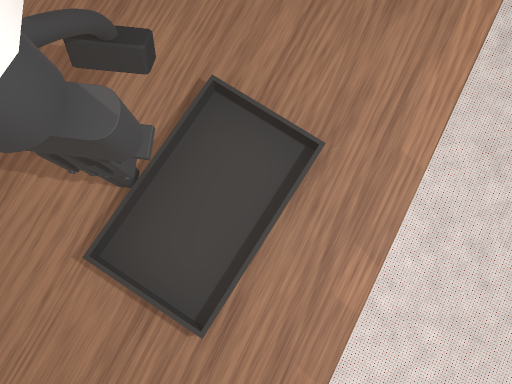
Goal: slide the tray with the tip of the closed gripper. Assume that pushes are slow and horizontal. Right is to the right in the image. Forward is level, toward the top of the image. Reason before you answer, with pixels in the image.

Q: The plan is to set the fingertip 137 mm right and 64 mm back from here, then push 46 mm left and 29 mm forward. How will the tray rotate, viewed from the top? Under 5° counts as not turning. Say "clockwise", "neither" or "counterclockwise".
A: Center of mass: (209, 201)
Path: (284, 252) to (230, 217)
Looking along the push, its line passes 2 mm left of the center of mass.
That leaves almost no lever to turn it.
Answer: neither
